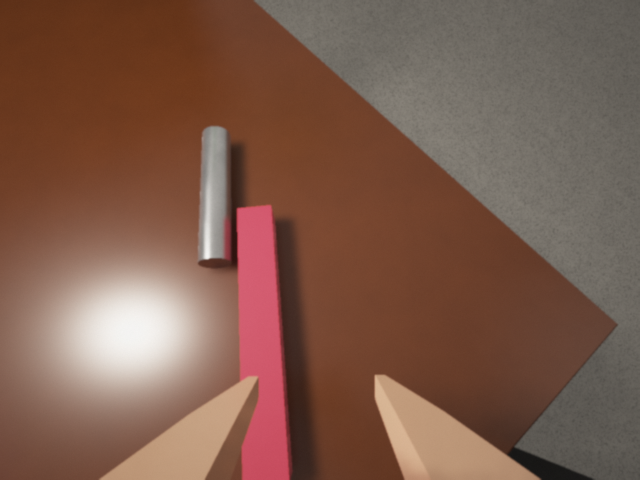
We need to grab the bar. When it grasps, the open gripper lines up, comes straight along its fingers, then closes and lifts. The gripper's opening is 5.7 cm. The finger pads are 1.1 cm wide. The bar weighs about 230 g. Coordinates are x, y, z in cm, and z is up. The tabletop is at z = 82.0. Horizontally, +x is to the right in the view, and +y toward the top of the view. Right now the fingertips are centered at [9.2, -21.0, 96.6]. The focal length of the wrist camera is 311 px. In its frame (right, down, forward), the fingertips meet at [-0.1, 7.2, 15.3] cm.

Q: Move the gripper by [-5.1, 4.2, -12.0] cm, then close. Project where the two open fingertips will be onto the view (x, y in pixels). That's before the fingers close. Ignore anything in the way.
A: [228, 327] and [292, 327]

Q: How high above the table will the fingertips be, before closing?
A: 2.5 cm

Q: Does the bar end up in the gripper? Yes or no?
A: Yes

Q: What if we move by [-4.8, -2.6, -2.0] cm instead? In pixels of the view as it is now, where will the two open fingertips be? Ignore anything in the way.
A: [168, 441] and [278, 439]

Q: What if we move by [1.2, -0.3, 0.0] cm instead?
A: [282, 393] and [399, 392]

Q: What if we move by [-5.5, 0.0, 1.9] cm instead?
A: [122, 390] and [255, 388]

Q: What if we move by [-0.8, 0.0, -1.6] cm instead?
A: [249, 385] and [355, 384]

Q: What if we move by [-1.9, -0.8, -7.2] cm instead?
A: [248, 394] and [331, 393]

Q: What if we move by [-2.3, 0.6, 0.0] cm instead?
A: [213, 374] and [327, 373]

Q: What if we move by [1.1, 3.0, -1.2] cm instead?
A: [285, 328] and [386, 327]

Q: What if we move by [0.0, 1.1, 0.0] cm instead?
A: [260, 364] and [373, 363]
